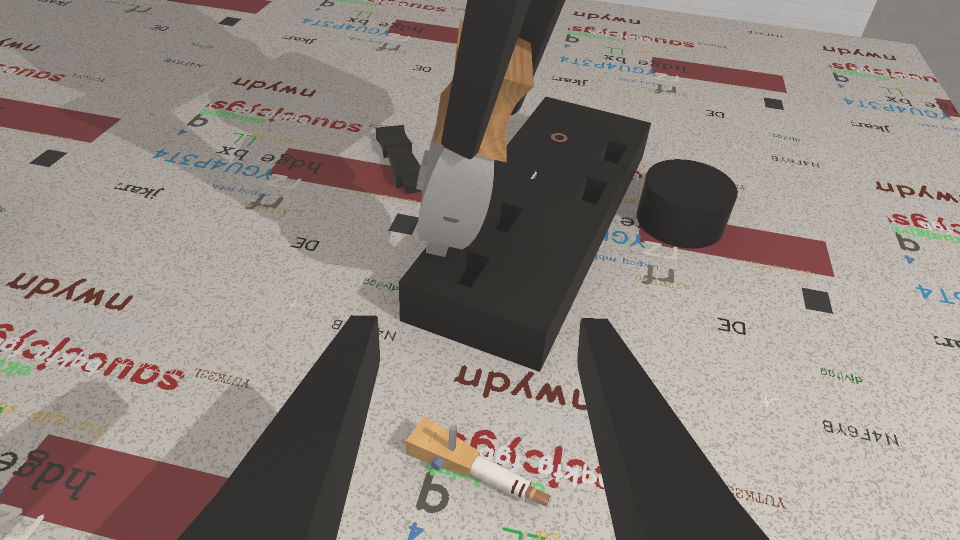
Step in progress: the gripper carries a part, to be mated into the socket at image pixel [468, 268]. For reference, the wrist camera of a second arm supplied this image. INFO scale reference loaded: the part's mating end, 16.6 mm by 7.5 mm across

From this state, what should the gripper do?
Tilt the part's top 12.3 degrees left, pivoting on its leading end. Turn it 21.9 degrees clockwise, as seen from its top. Shift the part 12.5 mm right and 8.0 mm towards the camera. Then push it straight in.
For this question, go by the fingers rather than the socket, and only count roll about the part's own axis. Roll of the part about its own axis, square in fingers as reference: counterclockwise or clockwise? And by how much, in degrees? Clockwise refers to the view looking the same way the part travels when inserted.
counterclockwise, 22.2 degrees
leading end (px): [436, 241]
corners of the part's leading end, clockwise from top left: [429, 226], [447, 230], [444, 257], [425, 252]
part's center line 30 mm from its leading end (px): [456, 177]
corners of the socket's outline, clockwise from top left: [467, 250], [490, 257], [470, 287], [446, 279]
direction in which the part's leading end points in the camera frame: [-0.27, 0.71, 0.65]
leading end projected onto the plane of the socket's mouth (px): [436, 253]
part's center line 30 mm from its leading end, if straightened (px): [438, 174]
